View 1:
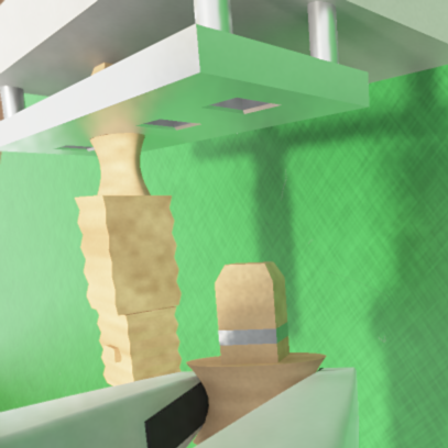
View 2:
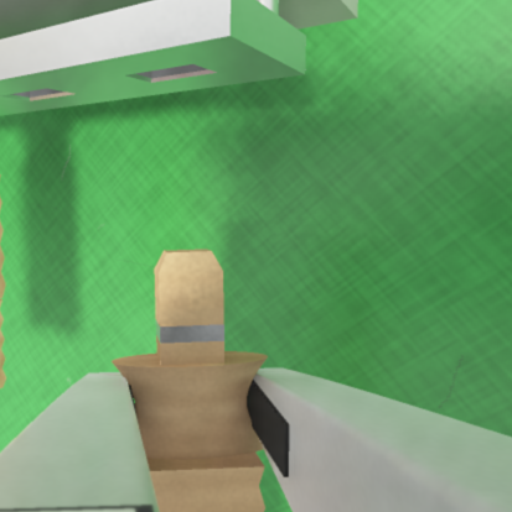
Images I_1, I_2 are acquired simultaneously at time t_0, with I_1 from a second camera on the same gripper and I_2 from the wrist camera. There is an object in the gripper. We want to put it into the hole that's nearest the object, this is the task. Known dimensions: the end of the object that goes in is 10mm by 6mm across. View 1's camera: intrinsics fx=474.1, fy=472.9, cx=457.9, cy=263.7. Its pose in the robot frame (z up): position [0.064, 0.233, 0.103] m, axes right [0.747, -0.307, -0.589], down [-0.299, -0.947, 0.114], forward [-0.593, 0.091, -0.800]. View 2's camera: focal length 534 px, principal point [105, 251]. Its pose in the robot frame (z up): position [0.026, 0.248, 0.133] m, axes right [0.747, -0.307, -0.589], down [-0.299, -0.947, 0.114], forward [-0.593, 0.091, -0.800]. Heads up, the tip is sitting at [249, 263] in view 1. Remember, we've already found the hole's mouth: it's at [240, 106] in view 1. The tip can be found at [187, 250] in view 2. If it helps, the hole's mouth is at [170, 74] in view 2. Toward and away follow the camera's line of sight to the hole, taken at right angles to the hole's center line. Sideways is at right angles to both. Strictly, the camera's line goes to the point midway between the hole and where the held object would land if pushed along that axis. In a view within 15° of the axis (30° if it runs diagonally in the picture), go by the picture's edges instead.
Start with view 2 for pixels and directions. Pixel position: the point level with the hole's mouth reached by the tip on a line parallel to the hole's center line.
[186, 66]
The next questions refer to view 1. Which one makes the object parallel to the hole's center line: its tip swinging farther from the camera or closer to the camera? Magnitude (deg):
closer, 2.4°
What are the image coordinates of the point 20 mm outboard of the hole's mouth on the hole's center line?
[249, 215]
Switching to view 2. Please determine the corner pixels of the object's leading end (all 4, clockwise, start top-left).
[163, 250], [206, 249], [211, 251], [167, 252]
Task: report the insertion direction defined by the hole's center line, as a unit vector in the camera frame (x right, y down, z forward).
[-0.02, -0.99, -0.13]
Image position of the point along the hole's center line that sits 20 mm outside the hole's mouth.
[171, 197]
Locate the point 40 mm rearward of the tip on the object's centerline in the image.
[192, 490]
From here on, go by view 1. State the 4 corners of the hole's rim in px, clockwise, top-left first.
[205, 107], [238, 98], [276, 105], [243, 113]
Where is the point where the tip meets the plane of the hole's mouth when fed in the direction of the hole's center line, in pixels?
[237, 99]
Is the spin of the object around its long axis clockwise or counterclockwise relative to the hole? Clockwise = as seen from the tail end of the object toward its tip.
clockwise
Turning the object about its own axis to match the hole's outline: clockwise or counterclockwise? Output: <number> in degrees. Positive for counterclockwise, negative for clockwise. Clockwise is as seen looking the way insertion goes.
36.9
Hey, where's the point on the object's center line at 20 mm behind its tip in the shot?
[257, 371]
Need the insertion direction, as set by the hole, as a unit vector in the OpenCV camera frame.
[-0.02, -0.99, -0.13]
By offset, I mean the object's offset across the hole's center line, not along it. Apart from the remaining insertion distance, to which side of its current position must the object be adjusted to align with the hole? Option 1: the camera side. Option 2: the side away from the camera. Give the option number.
2
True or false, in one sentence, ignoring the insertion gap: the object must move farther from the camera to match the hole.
True, it must move farther from the camera.
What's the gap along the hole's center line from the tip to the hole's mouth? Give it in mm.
28.5 mm
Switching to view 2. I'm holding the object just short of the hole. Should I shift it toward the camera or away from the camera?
I should shift it away from the camera.
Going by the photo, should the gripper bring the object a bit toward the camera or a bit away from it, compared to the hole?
A bit away from the camera, 5.2 mm.
